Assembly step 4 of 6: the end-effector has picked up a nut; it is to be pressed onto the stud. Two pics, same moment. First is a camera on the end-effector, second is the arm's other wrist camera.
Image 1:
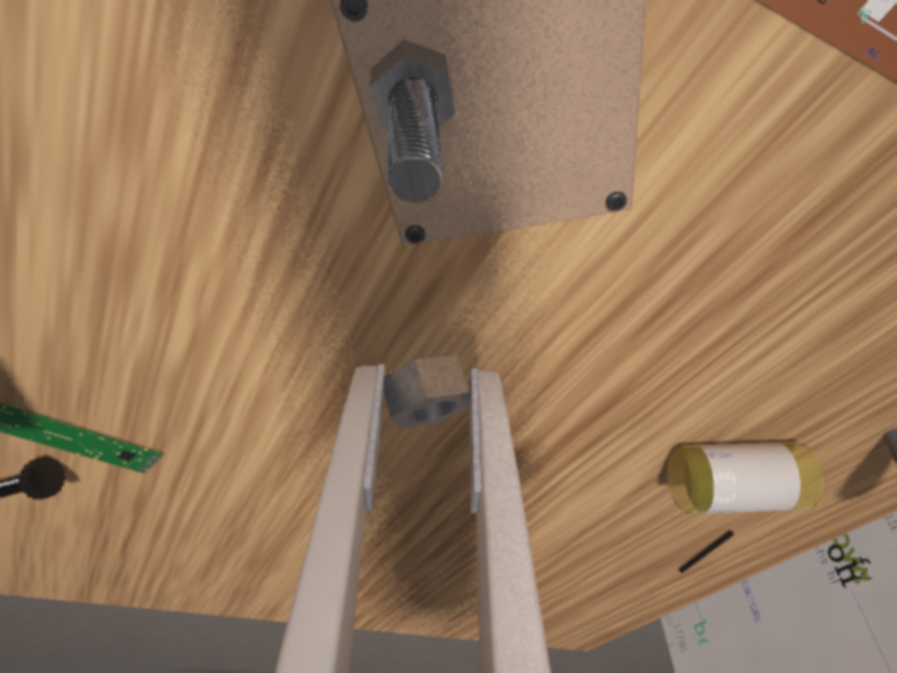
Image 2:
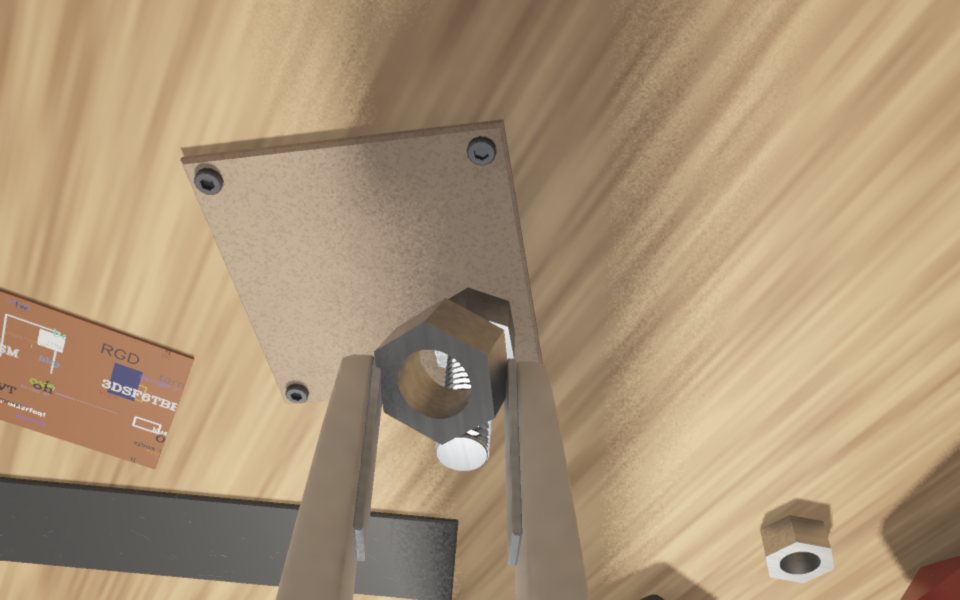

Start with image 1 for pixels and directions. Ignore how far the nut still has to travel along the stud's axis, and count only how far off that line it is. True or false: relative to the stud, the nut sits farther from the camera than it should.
True
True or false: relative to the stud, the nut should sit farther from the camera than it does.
False
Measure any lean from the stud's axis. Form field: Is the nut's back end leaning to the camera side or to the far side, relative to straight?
The back end leans 16.5° to the far side.
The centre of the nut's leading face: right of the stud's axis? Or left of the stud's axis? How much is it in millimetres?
right, 0.5 mm
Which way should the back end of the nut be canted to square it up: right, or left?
It should be canted left.
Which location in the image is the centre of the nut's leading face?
(422, 373)
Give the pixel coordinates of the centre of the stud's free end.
(415, 181)
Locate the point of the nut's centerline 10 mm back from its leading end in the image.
(432, 410)
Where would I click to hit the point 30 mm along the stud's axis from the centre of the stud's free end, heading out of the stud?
(417, 279)
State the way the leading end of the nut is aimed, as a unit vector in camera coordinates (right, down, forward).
[-0.28, -0.87, 0.41]
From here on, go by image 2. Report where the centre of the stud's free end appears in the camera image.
(461, 454)
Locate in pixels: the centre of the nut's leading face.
(453, 357)
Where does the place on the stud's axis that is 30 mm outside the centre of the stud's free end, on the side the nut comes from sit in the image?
(449, 576)
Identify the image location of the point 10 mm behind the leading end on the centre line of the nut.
(434, 384)
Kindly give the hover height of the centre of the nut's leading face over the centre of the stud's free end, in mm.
16.4 mm
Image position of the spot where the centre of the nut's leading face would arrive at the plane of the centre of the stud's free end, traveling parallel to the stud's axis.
(461, 296)
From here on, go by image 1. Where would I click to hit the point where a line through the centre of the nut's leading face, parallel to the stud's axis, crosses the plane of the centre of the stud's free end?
(420, 324)
